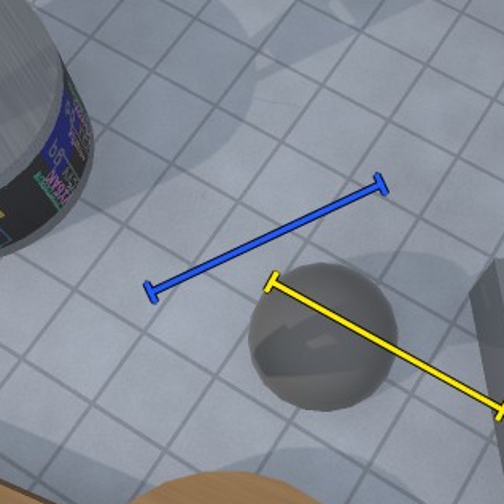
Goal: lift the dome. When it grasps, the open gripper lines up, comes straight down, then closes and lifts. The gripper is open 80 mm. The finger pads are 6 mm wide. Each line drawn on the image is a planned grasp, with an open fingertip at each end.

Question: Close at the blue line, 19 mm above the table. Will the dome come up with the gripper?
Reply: No
